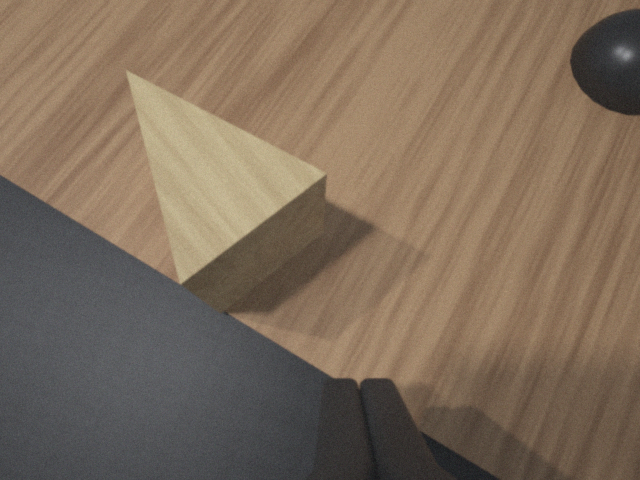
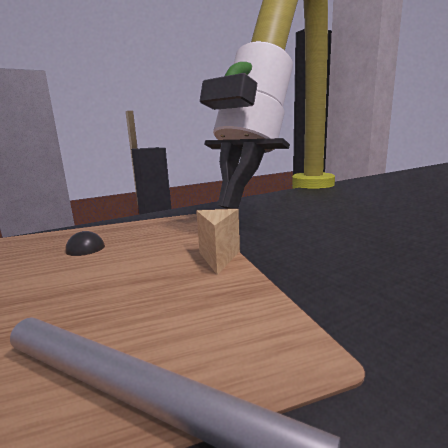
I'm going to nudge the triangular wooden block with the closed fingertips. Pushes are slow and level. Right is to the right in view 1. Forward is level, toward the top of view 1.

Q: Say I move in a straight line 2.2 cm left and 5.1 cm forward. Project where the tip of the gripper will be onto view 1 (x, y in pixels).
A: [263, 206]

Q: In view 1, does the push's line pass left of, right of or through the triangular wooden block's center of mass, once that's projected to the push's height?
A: Right of it

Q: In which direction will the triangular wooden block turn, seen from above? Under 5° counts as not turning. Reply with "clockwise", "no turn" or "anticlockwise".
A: anticlockwise
